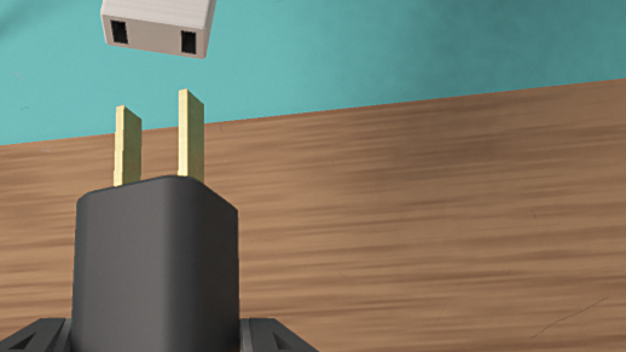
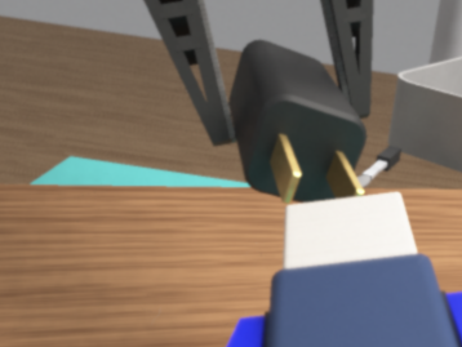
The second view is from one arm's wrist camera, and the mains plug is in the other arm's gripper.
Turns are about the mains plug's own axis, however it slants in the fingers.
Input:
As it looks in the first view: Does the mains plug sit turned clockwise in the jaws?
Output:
No
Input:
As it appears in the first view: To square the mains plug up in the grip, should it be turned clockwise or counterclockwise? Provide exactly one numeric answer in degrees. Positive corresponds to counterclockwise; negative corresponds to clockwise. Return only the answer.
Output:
-28
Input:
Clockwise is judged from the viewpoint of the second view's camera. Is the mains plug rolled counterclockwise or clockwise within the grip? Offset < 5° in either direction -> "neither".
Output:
Clockwise
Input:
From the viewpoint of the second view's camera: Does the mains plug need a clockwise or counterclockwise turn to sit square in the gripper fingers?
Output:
Counterclockwise
